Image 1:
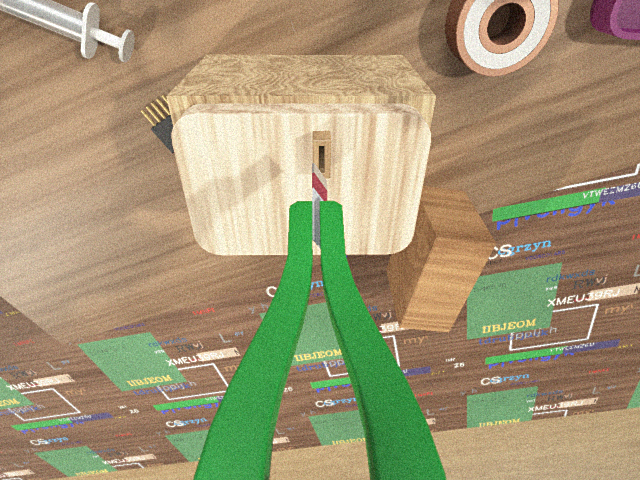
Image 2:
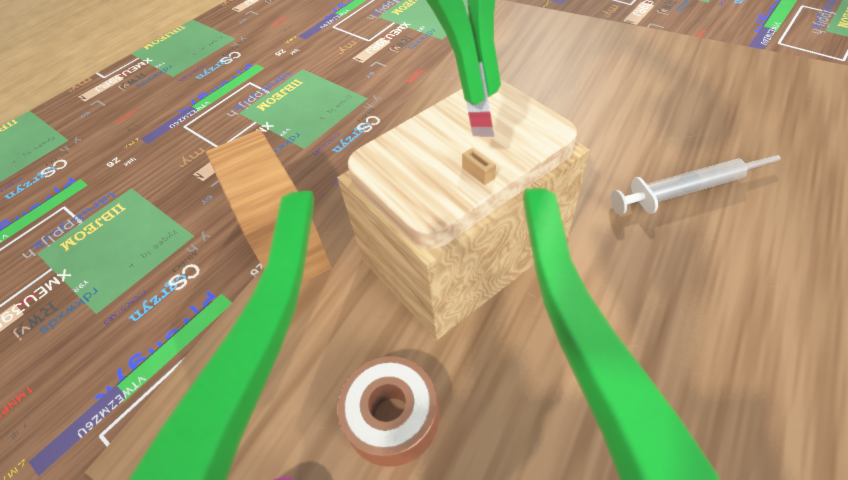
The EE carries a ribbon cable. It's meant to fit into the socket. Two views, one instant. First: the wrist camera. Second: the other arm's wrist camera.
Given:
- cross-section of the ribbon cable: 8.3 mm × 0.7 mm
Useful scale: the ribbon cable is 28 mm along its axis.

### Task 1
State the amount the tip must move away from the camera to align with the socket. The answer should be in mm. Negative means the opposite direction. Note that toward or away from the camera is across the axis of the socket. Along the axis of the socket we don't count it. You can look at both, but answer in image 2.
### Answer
+0.6
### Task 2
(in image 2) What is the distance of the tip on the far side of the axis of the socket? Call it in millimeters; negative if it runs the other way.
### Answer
-0.6
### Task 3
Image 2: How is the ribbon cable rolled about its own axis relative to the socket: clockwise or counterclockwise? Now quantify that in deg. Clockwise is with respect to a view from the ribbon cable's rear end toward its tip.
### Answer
counterclockwise, 28 degrees
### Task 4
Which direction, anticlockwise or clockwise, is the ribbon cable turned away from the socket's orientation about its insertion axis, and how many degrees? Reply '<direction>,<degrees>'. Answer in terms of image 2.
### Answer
anticlockwise,28
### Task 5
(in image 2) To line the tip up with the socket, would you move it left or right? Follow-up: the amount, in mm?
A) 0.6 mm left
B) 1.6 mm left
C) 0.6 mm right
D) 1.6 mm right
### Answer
B
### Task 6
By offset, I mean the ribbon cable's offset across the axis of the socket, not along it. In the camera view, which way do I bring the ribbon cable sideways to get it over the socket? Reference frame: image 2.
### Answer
To the left
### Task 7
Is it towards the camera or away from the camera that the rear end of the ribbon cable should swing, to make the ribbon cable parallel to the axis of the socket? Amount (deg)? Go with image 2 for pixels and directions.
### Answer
towards, 11 degrees
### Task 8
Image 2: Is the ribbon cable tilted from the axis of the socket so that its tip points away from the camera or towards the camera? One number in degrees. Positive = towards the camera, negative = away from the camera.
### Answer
+11
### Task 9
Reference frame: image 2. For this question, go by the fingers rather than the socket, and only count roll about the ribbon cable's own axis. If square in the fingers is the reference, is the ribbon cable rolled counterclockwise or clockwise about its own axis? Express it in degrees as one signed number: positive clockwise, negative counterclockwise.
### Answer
-28
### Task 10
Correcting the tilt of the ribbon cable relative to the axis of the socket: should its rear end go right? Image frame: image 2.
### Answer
yes
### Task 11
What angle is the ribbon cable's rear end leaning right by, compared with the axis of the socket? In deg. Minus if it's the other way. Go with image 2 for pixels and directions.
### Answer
-10
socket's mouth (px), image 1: (321, 160)
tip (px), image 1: (319, 172)
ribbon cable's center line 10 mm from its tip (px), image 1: (320, 197)
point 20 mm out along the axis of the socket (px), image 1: (323, 191)
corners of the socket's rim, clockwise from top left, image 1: (319, 146), (324, 146), (324, 173), (319, 173)
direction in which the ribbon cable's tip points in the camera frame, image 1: [-0.01, -0.79, 0.61]
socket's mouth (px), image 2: (478, 158)
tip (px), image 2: (483, 136)
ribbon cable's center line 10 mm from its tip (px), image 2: (478, 111)
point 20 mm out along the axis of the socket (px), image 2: (479, 116)
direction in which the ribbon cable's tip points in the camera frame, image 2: [0.23, 0.74, 0.63]
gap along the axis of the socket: 11.5 mm
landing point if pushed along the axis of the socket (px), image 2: (482, 159)
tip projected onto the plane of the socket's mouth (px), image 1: (319, 155)
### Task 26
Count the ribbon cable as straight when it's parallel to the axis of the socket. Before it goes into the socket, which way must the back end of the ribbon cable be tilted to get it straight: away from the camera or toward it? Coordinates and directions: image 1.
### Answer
The back end must be tilted 15° toward the camera.
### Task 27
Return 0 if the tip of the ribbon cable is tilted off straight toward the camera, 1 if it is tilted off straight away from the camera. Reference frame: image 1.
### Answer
0
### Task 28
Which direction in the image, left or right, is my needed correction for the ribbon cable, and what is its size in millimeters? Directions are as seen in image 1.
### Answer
Right, 0.7 mm
